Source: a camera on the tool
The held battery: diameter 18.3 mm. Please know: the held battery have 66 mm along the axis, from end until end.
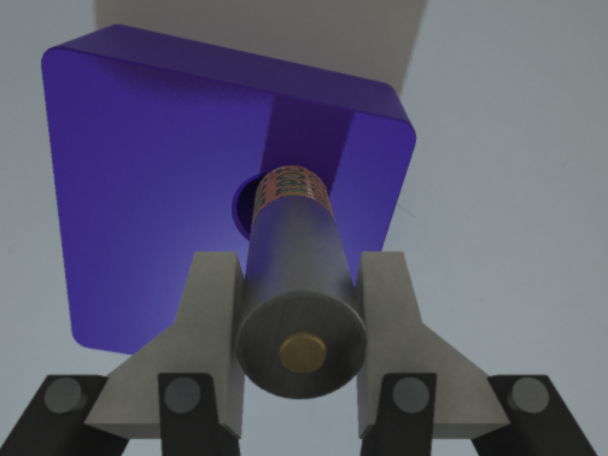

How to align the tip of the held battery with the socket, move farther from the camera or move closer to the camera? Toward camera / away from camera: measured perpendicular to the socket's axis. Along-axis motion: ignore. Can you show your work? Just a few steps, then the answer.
Tip at (291, 201), socket at (273, 212)
Gap along the axis ≈ 2.2 mm
Pushed straight in, it lands at (292, 198)
Its miss has a component of 17.6 px closer to the camera
Scale that way ≈ 3.59 px/mm
Offset = 17.6 / 3.59 = 4.9 mm
So: farther
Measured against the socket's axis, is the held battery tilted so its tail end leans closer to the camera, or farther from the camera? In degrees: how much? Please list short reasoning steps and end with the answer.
Tip at (291, 201)
50 mm back along its center line: (298, 297)
If it were straight, that would be at (276, 324)
The difference has a component of 28.2 px closer to the camera
At about 4.82 px/mm, that's 28.2 / 4.82 = 5.9 mm
Its tail end leans asin(5.9 / 50) = 7° that way, so its tip points farther from the camera
So: closer, 7°
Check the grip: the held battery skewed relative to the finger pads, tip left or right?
left
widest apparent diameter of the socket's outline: 75 px
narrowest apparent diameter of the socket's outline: 68 px
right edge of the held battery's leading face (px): (327, 207)
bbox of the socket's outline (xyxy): [235, 176, 310, 245]
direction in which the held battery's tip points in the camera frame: [-0.06, -0.50, 0.86]
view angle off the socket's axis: 26°
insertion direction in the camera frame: [0.02, -0.59, 0.81]
